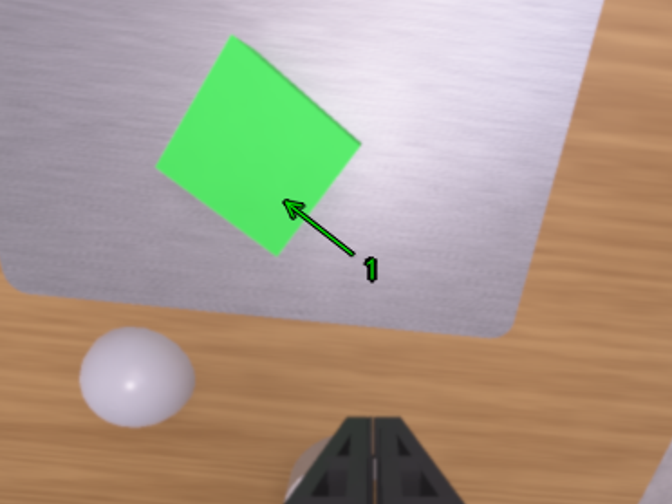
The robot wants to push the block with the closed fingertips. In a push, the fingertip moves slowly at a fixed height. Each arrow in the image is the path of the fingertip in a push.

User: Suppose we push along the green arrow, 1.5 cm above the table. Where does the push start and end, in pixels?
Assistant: From (352, 254) to (286, 202)

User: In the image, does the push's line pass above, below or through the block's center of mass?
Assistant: Below it

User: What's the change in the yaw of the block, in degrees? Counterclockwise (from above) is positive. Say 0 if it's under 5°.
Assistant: -19
